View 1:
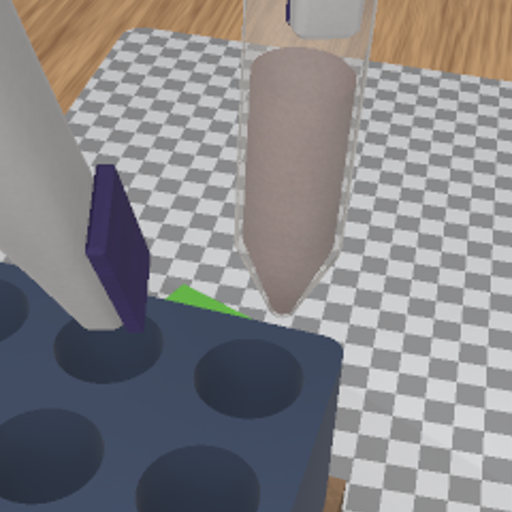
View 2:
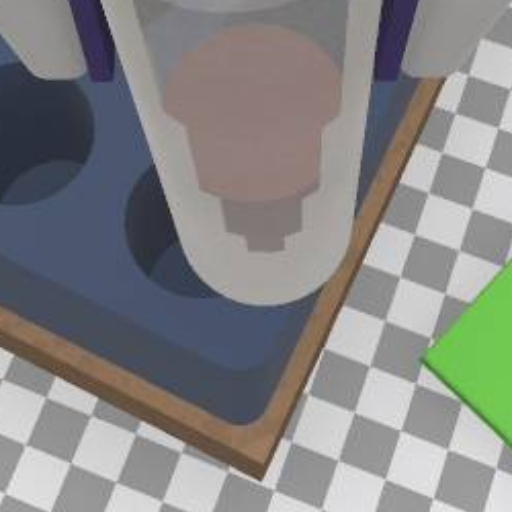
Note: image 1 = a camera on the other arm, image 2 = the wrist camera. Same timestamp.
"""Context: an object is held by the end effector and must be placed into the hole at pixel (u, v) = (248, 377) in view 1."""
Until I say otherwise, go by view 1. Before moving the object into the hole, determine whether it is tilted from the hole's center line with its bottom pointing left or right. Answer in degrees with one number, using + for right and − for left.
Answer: -1

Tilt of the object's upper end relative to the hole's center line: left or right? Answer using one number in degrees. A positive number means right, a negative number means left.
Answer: +1

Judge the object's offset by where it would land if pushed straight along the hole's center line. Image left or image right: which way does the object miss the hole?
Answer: Image right

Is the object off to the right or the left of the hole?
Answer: It's off to the right.

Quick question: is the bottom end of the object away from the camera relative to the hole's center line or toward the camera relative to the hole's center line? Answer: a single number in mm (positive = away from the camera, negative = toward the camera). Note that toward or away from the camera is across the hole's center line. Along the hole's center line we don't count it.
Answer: +10.3

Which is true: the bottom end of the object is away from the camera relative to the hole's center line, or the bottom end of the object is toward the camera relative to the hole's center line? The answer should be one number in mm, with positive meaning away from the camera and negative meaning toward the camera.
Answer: +10.3

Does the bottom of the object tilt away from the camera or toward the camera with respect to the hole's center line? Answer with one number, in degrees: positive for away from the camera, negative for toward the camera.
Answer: +2

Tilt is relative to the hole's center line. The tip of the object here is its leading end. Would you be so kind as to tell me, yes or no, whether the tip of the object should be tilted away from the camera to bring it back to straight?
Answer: No

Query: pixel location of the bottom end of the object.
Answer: (281, 309)

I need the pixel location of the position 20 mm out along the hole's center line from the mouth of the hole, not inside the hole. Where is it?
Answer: (251, 303)

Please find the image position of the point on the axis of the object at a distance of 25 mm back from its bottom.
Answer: (290, 213)

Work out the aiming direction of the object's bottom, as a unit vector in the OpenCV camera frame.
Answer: [-0.11, 0.71, 0.69]

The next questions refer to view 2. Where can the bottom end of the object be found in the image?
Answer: (268, 257)

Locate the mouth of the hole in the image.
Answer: (202, 220)

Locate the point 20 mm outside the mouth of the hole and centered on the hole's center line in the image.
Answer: (198, 173)

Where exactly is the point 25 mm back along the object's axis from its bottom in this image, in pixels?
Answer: (263, 202)

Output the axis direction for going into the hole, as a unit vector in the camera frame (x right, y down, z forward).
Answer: [0.01, 0.42, 0.91]

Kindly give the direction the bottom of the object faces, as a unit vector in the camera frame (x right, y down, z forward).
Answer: [0.05, 0.40, 0.91]

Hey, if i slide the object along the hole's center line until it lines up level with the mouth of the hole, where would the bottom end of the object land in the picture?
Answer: (267, 275)

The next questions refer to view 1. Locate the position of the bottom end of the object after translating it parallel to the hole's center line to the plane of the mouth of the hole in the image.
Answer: (279, 342)

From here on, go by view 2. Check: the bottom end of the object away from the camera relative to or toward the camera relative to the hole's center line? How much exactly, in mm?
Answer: 8.2 mm toward

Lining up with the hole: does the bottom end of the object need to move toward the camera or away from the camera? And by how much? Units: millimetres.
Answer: 8.2 mm away
